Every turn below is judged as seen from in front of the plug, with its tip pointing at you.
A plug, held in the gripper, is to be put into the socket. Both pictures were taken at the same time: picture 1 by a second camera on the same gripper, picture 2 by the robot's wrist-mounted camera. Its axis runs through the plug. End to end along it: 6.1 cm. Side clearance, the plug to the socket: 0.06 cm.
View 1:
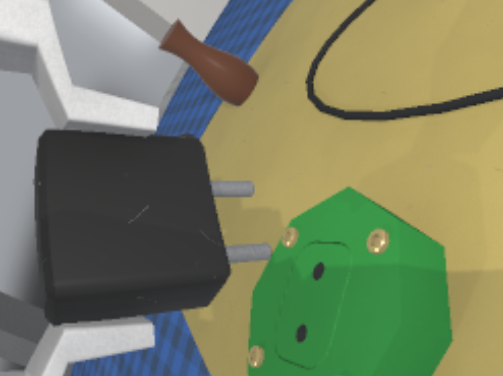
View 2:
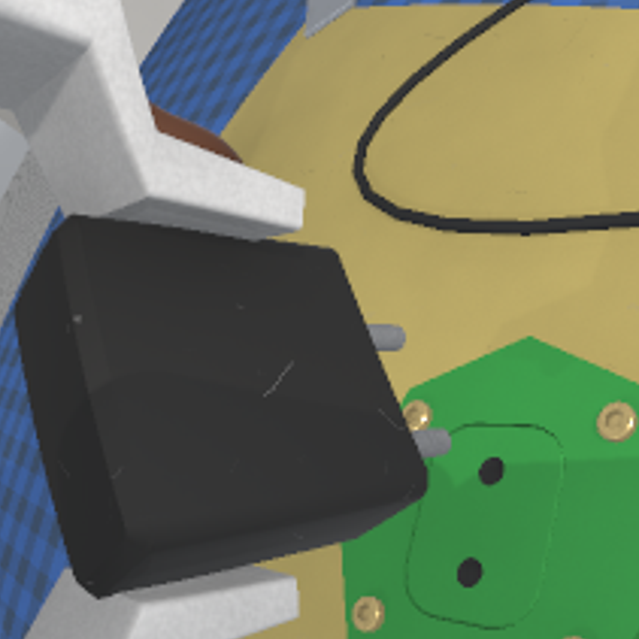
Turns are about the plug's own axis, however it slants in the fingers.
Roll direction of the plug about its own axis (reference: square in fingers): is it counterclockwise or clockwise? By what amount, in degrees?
clockwise, 28.7 deg
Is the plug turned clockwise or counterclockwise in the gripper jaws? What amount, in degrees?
clockwise, 28.7 deg
